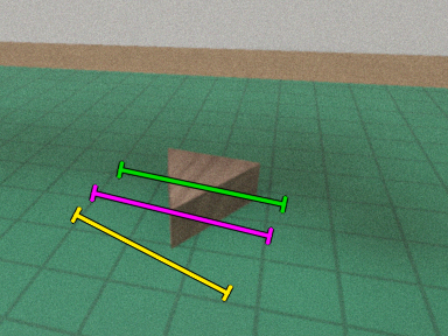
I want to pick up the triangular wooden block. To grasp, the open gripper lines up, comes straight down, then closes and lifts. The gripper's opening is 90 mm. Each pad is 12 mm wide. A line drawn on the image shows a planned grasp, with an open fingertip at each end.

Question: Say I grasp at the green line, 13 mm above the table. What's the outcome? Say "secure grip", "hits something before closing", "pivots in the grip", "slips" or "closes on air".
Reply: secure grip
